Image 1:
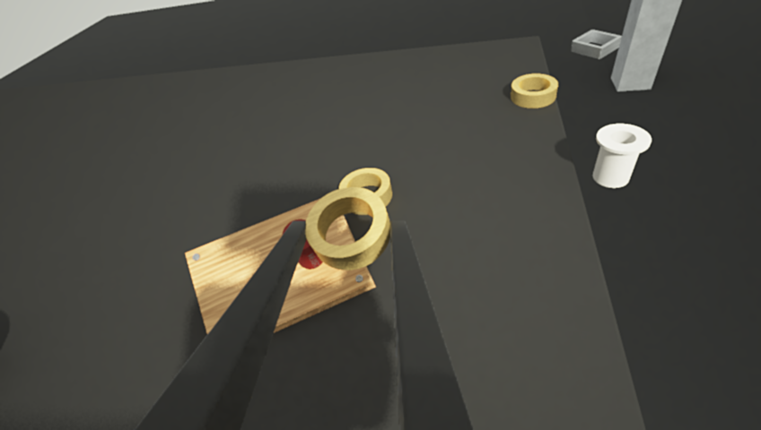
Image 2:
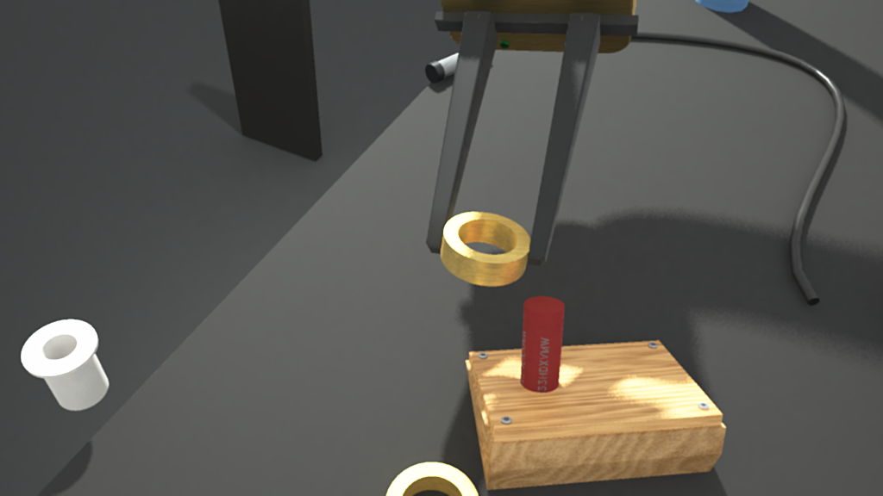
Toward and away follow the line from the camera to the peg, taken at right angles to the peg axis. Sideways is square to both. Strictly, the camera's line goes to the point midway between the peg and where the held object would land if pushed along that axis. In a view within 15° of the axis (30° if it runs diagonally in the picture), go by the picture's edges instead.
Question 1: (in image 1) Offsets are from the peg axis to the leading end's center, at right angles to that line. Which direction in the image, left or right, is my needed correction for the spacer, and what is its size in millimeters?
Left, 23.1 mm

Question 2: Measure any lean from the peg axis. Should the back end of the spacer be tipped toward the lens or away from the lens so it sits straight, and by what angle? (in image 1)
Toward the lens, 16°

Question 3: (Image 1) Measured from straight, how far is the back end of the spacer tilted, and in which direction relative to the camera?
16°, away from the camera

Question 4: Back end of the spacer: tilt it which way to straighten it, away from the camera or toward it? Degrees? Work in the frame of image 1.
Toward the camera, 16°

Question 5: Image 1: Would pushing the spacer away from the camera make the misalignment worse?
No

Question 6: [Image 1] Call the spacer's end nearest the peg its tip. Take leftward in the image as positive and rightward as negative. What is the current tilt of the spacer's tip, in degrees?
-6°
